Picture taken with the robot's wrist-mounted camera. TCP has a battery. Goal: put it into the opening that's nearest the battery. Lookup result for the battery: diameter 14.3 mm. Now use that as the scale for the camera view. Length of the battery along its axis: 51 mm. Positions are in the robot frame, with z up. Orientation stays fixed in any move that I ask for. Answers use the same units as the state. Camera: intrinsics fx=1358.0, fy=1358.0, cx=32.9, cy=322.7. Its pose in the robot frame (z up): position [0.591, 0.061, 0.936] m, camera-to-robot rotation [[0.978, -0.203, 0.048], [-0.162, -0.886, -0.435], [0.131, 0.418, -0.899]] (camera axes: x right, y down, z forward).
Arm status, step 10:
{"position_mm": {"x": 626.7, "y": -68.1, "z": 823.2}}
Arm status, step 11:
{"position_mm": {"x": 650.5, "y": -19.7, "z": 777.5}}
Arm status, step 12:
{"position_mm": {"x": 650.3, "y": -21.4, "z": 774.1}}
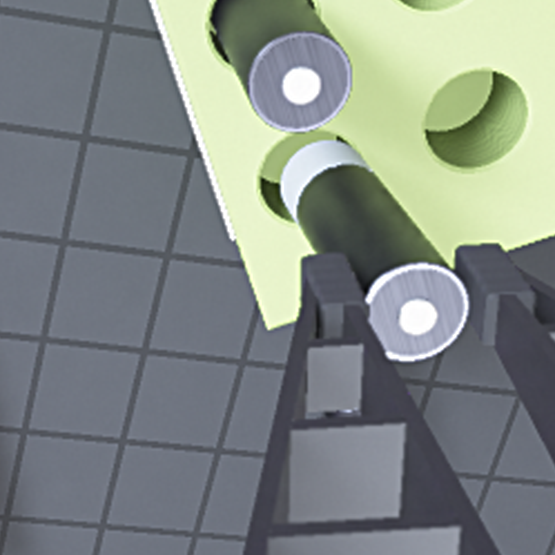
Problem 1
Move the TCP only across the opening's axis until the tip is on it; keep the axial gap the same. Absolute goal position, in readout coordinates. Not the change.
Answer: {"x": 648.5, "y": -21.3, "z": 773.9}
